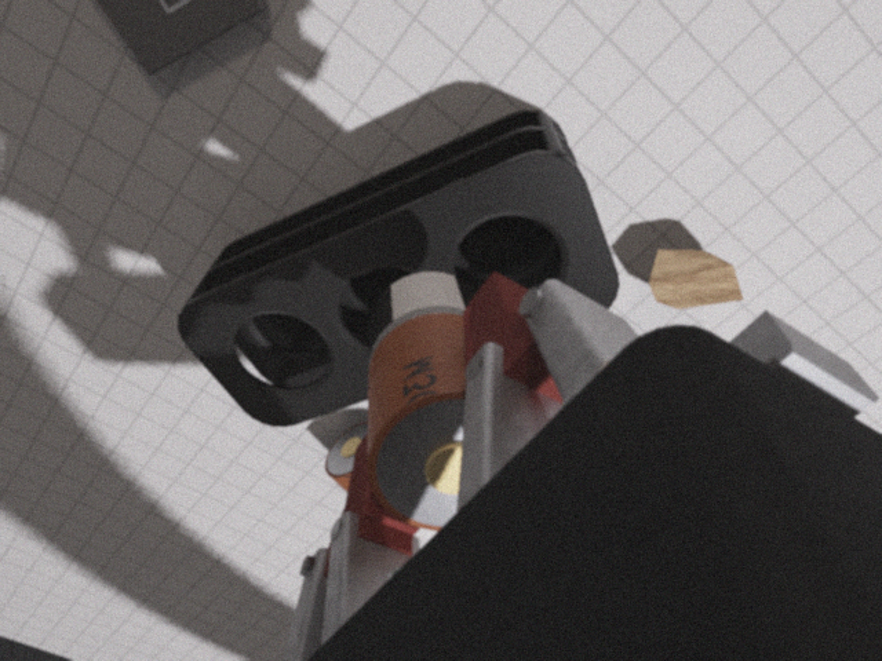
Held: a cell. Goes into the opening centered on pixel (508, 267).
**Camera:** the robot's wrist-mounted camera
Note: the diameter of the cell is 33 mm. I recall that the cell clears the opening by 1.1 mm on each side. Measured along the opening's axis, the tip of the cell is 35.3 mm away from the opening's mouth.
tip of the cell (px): [429, 327]
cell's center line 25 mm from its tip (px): [437, 371]
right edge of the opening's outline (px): [562, 265]
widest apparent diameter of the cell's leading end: 118 px
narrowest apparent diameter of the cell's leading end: 106 px
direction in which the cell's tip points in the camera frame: [-0.10, -0.43, 0.90]
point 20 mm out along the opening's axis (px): [512, 300]
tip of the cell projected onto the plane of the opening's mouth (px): [433, 264]
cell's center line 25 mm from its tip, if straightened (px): [425, 386]
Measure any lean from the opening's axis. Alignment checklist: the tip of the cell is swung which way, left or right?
left
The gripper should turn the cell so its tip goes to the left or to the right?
So the tip goes to the right.
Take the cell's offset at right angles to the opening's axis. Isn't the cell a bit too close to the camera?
Yes
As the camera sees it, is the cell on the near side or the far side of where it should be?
the near side
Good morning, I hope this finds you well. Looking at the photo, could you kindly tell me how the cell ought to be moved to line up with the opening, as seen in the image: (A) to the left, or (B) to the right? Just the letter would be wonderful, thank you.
B
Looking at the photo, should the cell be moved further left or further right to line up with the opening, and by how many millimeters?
Further right, 24.2 mm
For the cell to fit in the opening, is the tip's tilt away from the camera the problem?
Yes
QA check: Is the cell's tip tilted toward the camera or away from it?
The tip is tilted 9° away from the camera.
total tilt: 12 degrees
